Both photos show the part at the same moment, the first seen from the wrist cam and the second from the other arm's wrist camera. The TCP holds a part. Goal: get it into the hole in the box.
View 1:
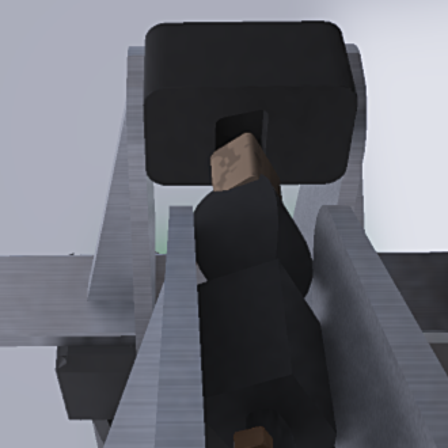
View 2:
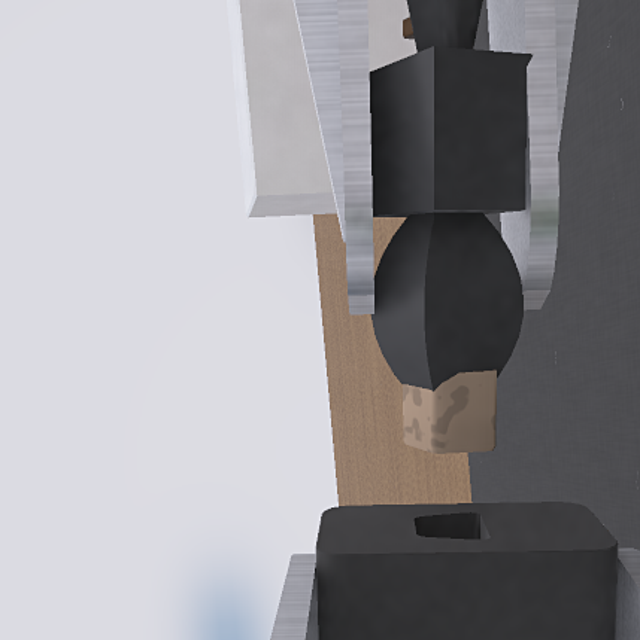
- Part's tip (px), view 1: [243, 163]
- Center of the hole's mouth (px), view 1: [240, 139]
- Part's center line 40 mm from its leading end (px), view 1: [267, 415]
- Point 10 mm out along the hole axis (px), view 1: [245, 186]
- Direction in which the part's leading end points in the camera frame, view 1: [-0.01, -0.68, 0.74]
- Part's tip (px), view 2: [445, 445]
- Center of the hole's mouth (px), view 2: [450, 525]
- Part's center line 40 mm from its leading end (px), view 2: [445, 75]
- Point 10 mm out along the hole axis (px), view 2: [449, 438]
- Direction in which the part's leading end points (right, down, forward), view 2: [0.02, 0.98, 0.19]
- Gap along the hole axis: 0.86 cm
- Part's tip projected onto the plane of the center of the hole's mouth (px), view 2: [445, 518]
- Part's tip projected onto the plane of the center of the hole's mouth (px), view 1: [239, 123]
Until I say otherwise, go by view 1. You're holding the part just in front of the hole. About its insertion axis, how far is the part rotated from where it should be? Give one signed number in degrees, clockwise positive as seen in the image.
-26°
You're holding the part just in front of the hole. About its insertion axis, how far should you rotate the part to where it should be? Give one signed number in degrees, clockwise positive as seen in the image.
+26°
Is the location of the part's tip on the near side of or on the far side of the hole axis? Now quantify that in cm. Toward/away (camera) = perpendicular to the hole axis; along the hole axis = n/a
Near side, 0.32 cm
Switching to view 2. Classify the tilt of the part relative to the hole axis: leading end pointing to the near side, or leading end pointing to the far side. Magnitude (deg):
0 degrees
